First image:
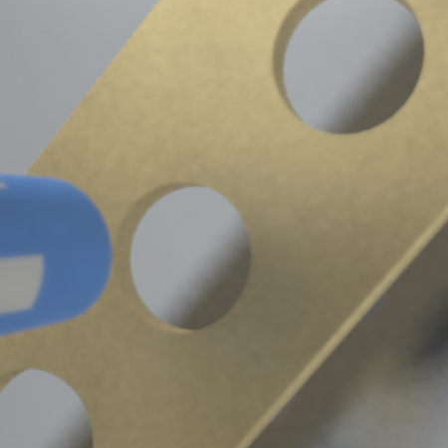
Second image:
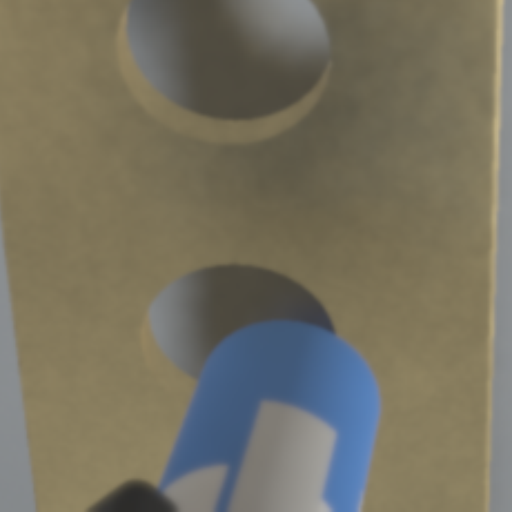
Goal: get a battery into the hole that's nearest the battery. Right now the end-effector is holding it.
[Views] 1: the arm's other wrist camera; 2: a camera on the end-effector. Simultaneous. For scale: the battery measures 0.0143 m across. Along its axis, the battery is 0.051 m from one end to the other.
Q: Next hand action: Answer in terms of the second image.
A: Tilt the battery's rear end 5 degrees to the right and 4 degrees away from the viewer, pivoting on its leading end. Shift the battery 4.9 mm to the left and 5.9 mm away from the viewer. Then guide it straight in.
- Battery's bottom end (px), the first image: [49, 250]
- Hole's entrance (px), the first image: [180, 257]
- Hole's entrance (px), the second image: [239, 344]
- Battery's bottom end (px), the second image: [290, 395]
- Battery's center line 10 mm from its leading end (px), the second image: [264, 484]
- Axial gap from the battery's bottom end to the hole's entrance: 11.6 mm
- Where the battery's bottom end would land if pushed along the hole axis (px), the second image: [305, 298]
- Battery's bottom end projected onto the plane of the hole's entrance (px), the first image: [119, 255]
